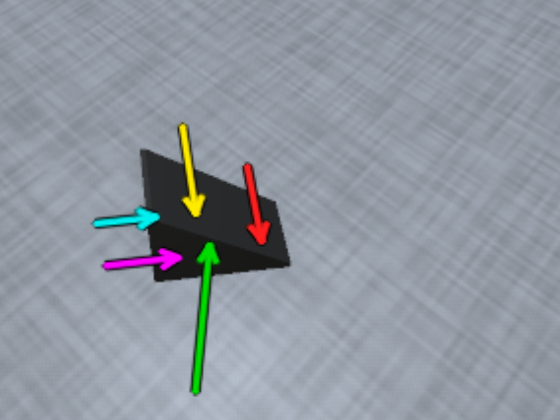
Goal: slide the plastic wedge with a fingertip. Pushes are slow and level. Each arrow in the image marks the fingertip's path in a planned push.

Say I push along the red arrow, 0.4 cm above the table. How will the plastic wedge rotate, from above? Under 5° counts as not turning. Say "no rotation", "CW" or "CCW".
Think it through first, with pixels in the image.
The push goes from (247, 166) to (261, 241).
In the image, it goes mostly down.
The center of mass is at (198, 224). Projected to the push's height, it's at (198, 239).
The push's line passes right of the center of mass.
Pushing down, right of the center of mass, turns it clockwise.
Answer: CW
